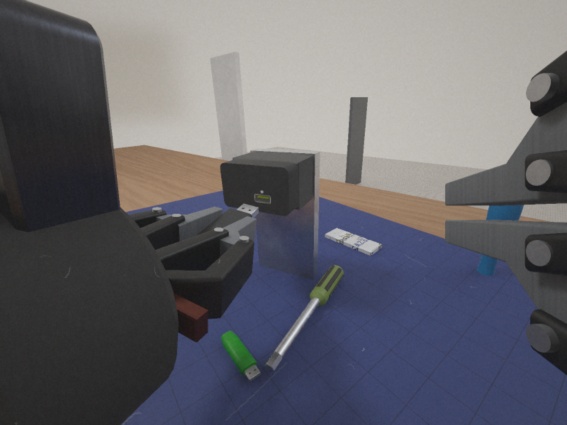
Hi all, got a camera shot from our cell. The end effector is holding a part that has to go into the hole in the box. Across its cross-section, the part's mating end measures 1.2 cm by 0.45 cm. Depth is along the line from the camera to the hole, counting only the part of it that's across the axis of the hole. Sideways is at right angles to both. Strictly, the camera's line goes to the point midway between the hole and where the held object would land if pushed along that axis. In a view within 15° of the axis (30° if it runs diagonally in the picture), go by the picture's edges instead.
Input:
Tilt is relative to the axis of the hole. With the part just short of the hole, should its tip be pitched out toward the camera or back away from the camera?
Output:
Back away from the camera
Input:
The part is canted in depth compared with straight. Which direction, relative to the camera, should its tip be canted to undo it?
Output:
Away from the camera
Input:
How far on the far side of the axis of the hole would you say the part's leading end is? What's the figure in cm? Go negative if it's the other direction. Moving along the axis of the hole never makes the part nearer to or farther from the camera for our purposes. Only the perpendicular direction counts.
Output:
0.14
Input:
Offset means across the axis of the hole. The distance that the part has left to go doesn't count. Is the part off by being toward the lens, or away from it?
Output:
Away from the lens, 1.4 mm.
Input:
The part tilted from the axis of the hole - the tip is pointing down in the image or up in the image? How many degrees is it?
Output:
Up, 8°
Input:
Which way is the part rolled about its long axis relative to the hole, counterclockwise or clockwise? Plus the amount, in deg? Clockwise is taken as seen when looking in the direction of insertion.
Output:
Clockwise, 6°
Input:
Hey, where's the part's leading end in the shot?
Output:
(251, 208)
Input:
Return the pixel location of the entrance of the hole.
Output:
(262, 198)
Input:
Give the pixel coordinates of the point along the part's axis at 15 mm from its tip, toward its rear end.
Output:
(238, 219)
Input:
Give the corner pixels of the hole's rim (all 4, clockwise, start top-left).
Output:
(254, 194), (269, 196), (270, 203), (255, 201)
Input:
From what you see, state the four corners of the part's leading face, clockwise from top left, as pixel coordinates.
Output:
(243, 203), (258, 207), (258, 212), (244, 208)
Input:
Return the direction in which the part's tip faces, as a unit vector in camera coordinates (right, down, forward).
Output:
[0.44, -0.50, 0.74]
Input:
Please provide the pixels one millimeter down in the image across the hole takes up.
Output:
1.4
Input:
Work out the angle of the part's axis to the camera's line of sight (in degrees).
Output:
46°
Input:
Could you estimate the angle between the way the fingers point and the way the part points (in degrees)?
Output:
16°
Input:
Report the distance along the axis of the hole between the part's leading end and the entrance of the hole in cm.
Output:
1.47 cm
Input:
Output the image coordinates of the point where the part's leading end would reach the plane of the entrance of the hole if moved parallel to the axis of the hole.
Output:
(262, 201)
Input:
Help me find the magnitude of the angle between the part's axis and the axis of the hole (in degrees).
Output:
10°
